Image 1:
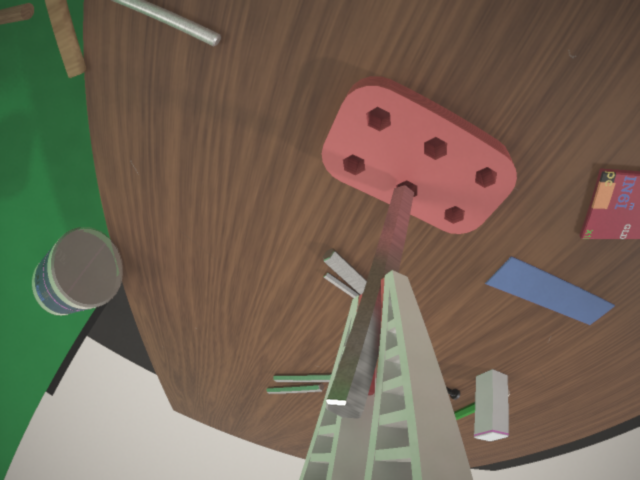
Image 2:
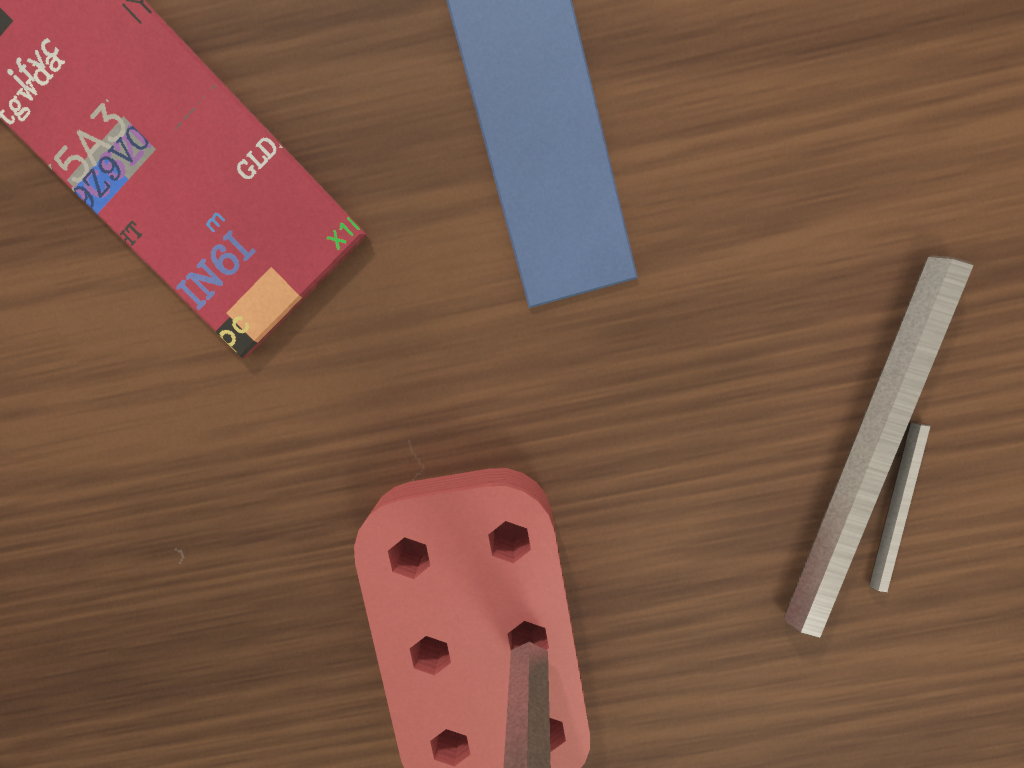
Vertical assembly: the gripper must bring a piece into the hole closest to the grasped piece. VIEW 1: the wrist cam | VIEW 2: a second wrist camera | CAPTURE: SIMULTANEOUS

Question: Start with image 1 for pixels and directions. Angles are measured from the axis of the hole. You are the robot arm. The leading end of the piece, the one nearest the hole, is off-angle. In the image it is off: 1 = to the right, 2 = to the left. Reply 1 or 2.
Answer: 1
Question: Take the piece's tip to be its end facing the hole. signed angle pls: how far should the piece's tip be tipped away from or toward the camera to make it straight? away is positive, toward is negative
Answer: -5°
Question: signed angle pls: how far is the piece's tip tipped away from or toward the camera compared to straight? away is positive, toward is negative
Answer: +5°
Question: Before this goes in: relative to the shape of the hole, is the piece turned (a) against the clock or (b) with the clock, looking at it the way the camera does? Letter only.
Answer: b
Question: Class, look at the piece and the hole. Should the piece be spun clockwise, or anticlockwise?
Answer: anticlockwise
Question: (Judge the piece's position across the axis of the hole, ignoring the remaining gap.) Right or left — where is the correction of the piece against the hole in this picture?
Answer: Right
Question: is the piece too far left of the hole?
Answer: yes
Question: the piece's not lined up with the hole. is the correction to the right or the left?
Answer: to the right
